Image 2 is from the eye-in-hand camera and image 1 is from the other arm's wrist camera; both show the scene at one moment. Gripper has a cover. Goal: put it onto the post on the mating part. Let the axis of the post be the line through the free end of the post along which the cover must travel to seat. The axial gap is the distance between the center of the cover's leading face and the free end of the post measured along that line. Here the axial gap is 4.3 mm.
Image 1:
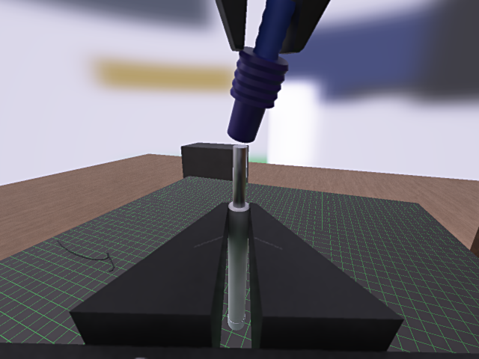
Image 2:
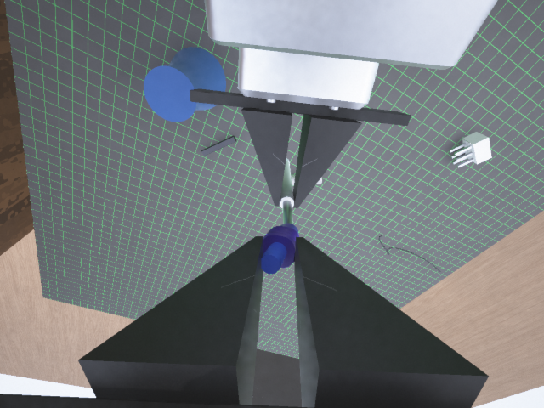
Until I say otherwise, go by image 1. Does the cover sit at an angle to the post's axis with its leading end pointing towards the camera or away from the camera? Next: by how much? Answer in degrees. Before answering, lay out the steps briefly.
If it were straight, the cover would be seen about 79° from end-on
It's seen about 61° from end-on
Its rear end leans 79 - 61 = 18° towards the camera, so its leading end points away from the camera
So: Away, 18°
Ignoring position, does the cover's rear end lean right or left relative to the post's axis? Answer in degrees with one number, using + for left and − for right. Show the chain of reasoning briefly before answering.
Leading end at (241, 135)
30 mm back along its center line: (266, 52)
If it were straight, that would be at (243, 48)
The difference has a component of 21.7 px right
At about 3.03 px/mm, that's 21.7 / 3.03 = 7.2 mm
Its rear end leans asin(7.2 / 30) = 14° that way, so its leading end points left
So: -14
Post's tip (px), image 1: (240, 146)
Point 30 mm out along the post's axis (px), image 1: (242, 62)
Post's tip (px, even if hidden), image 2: (288, 227)
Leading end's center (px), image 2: (288, 233)
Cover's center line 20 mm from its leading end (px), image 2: (281, 244)
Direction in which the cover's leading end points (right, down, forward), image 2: [0.23, -0.16, 0.96]
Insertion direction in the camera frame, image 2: [0.02, -0.49, 0.87]
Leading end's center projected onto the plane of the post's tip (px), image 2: (287, 228)
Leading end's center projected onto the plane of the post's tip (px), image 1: (240, 145)
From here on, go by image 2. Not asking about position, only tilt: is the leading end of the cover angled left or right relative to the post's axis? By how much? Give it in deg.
Right, 10°
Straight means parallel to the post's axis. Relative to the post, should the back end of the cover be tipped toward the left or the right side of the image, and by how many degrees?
Toward the right side, 10 degrees
